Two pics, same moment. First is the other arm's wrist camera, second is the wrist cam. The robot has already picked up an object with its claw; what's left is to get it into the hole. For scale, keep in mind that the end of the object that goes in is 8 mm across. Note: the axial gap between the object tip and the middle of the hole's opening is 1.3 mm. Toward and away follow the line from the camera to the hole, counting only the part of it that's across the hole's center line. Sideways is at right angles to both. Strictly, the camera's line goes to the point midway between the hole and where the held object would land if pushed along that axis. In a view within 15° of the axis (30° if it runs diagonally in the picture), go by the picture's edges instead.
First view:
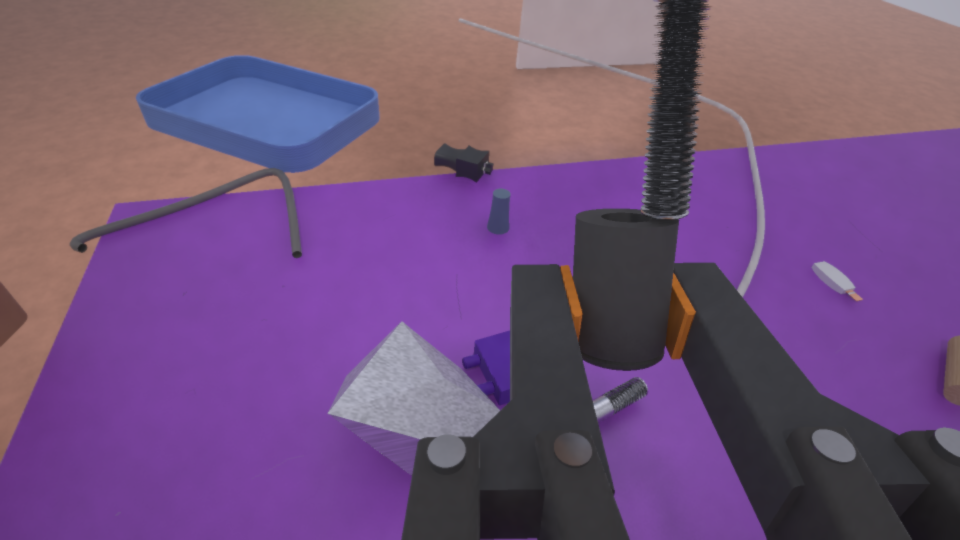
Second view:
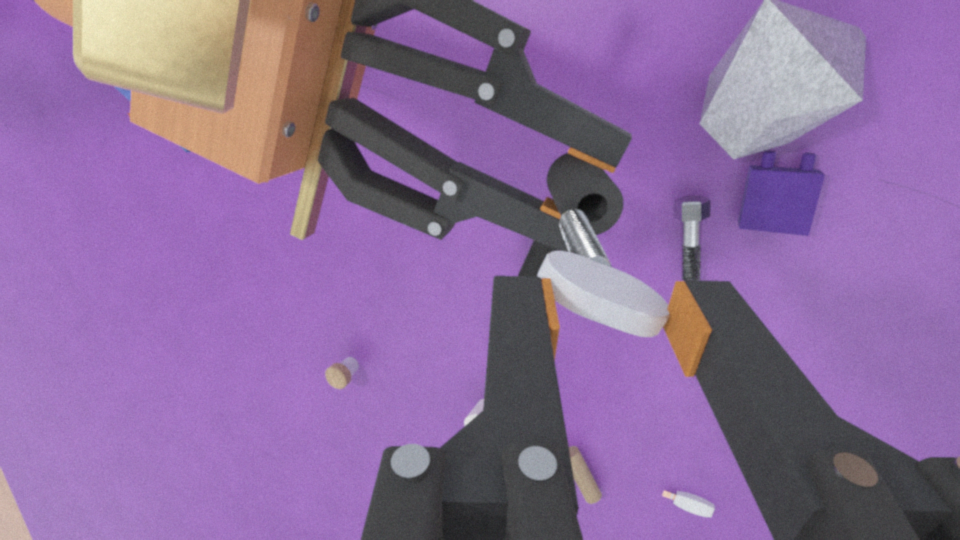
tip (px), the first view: [664, 213]
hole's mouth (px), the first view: [626, 217]
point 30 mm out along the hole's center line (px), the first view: [640, 32]
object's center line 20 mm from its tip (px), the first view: [675, 89]
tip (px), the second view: [572, 221]
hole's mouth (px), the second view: [592, 207]
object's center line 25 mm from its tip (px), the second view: [588, 257]
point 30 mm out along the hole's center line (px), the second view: [623, 258]
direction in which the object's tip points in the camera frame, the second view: [0.02, -0.43, 0.90]
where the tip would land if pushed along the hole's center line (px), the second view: [571, 219]
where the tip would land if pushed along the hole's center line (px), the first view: [663, 221]
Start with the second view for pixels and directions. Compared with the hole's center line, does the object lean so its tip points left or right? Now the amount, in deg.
1° right
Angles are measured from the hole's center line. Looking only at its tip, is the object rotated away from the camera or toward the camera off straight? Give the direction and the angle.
Away from the camera, 6°
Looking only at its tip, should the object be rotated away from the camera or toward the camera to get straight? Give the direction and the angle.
Toward the camera, 6°
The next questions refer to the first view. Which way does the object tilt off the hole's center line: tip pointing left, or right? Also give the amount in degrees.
1° right
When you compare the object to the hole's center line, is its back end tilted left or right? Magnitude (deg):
1° left
